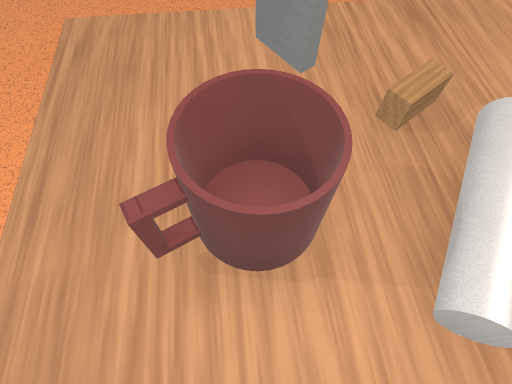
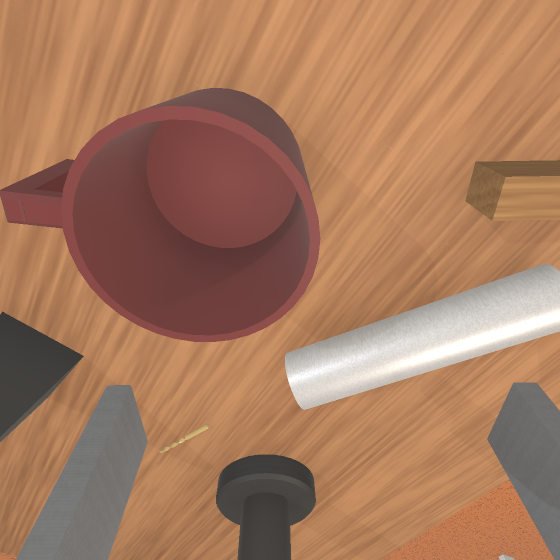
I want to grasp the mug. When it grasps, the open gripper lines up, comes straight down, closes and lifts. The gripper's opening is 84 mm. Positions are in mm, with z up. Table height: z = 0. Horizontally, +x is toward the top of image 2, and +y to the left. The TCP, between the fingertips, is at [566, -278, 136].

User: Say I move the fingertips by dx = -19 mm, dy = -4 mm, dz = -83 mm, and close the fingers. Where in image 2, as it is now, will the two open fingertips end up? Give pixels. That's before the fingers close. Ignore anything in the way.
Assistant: [215, 289] and [399, 288]

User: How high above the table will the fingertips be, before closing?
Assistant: 53 mm

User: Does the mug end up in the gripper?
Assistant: No.

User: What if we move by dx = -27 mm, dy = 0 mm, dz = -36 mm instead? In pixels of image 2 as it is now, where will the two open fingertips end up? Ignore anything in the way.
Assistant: [188, 377] and [421, 375]
